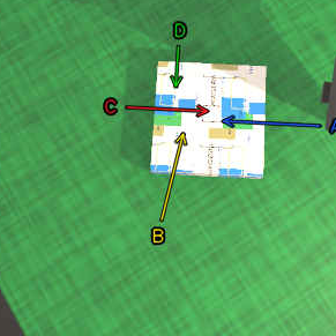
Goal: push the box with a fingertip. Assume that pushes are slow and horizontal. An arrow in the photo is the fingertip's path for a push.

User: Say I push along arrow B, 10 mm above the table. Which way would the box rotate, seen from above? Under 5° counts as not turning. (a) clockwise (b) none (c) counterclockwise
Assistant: a

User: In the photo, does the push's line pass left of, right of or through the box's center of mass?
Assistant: Left of it
